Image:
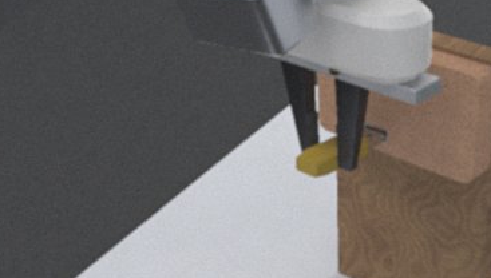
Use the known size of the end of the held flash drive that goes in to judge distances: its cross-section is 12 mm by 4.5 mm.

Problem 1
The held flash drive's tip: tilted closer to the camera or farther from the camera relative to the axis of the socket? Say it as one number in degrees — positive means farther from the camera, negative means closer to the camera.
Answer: 0.1
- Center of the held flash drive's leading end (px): (373, 134)
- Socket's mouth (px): (375, 133)
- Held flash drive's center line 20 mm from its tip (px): (344, 148)
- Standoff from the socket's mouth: 2 mm
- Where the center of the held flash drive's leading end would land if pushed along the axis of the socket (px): (375, 133)
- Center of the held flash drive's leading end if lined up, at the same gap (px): (373, 134)
